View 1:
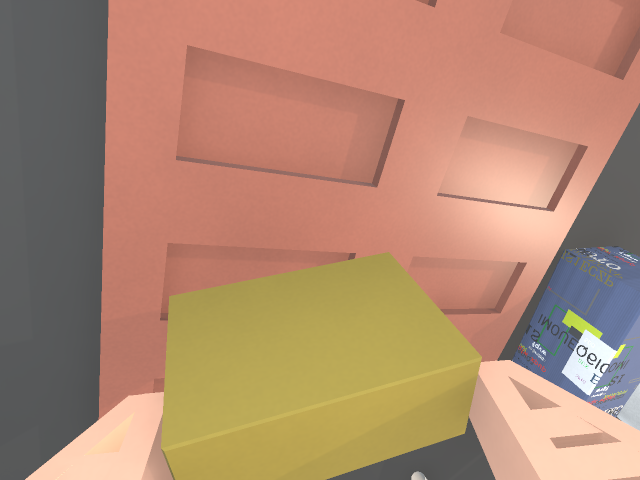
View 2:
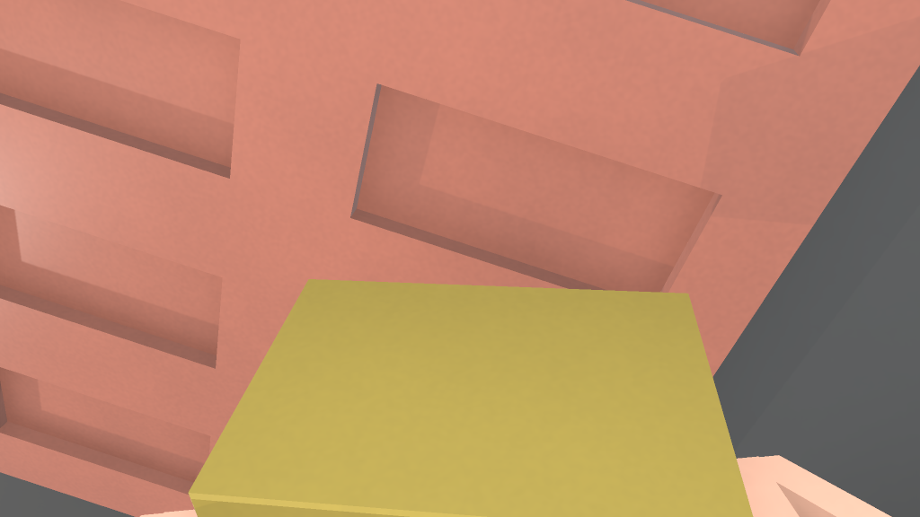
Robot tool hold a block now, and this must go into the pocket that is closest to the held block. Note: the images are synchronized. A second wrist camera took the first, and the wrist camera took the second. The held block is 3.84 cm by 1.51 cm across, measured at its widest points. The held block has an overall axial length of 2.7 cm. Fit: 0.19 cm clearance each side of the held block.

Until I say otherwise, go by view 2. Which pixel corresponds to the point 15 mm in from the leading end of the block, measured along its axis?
(479,450)
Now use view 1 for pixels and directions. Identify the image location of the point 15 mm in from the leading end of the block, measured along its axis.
(311,366)
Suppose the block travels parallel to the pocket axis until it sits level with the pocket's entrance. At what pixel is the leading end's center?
(266,256)
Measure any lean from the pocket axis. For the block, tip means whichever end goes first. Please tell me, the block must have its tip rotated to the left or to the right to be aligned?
To the left.
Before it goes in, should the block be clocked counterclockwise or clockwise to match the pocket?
clockwise
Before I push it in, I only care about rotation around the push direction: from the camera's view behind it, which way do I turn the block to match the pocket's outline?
Clockwise
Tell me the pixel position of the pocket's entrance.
(263,285)
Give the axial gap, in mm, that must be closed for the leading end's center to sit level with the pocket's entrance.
17.9 mm
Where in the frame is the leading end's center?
(289,306)
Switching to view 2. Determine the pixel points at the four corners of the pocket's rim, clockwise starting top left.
(376,83), (722,195), (654,316), (350,217)
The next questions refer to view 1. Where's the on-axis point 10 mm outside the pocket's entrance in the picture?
(274,312)
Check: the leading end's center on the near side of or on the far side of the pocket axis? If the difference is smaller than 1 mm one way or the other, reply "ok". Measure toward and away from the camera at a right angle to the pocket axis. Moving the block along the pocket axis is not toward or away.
Near side
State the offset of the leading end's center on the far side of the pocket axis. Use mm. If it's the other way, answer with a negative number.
-6.7
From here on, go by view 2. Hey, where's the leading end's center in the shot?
(493,342)
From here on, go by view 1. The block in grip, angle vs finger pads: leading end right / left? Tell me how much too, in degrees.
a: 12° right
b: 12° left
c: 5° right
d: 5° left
b
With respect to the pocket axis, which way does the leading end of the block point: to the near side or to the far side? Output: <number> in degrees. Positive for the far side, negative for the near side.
1
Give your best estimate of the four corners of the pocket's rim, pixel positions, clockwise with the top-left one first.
(167,242), (356,253), (335,317), (159,320)
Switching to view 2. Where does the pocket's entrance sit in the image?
(524,207)
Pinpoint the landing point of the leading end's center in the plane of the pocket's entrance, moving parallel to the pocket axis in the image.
(511,256)
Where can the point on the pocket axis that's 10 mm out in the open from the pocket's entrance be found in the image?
(515,248)
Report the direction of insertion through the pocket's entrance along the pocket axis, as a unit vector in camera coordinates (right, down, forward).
[0.17, -0.52, 0.84]
